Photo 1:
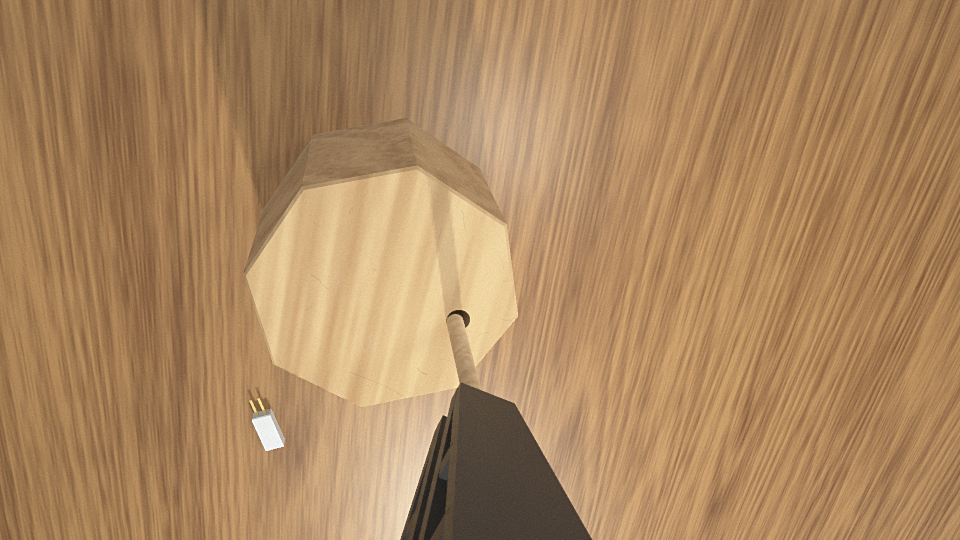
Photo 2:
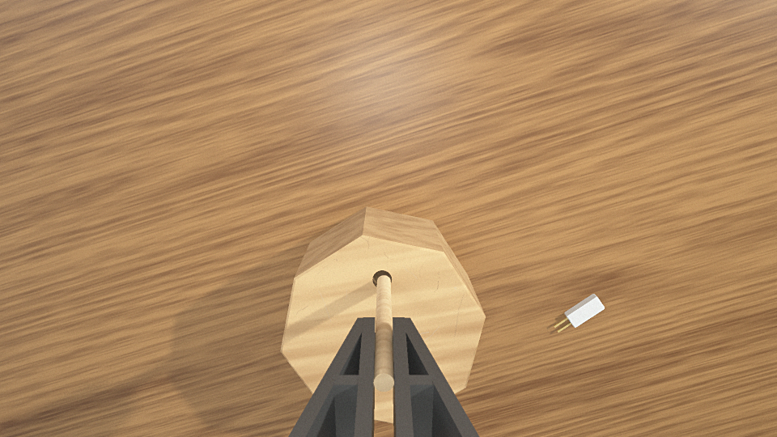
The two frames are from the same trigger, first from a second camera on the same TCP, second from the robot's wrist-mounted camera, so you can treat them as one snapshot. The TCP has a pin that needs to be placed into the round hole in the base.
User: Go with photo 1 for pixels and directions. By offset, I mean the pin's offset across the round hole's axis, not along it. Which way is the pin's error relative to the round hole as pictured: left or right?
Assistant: Left

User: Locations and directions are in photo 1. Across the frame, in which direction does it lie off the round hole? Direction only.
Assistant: left

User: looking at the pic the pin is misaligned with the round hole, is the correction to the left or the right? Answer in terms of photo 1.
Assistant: to the right
